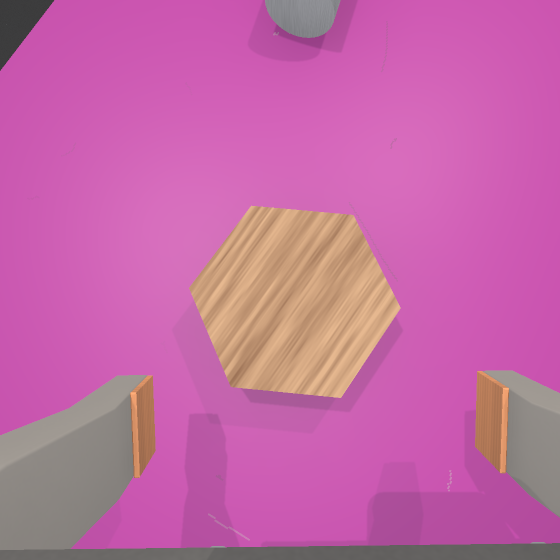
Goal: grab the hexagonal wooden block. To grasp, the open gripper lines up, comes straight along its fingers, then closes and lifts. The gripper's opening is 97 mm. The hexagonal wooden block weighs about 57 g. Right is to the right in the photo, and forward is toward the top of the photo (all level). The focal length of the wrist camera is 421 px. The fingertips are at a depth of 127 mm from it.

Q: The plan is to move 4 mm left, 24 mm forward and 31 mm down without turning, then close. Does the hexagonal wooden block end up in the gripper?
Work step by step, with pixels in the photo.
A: Open fingertips: (172, 337) and (424, 334)
Their height above the table: 17 mm
Way in: clear.
The fingers overlap it by 9 mm from their tips.
Width at the pads: 76 mm
Once gripped, the pads press on it about 10° from head-on.
Weight: about 57 g
Center of mass: (293, 301)
The pads can hold that.
Answer: Yes.
